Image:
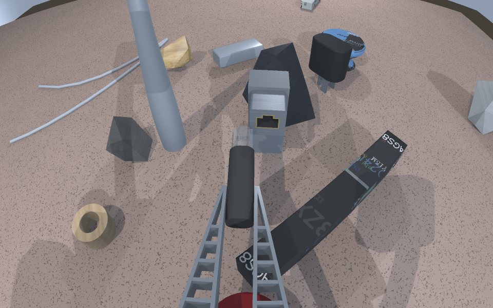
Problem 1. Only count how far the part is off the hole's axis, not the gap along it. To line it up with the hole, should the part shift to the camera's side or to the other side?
the camera's side

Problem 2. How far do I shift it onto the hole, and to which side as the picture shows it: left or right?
14.0 mm to the right

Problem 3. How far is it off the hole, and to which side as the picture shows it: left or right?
14.0 mm to the left

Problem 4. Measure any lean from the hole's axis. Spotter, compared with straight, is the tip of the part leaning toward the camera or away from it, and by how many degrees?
Toward the camera, 4°

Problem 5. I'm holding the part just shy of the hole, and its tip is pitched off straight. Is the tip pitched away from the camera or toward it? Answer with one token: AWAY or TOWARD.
TOWARD

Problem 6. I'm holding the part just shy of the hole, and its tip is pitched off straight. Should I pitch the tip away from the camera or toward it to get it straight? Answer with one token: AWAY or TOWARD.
AWAY

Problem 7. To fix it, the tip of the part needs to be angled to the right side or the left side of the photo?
It needs to be angled to the right side.

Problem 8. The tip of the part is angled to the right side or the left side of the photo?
It is angled to the left side.

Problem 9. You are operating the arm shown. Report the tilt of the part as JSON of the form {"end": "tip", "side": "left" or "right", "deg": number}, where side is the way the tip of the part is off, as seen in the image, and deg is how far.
{"end": "tip", "side": "left", "deg": 3}
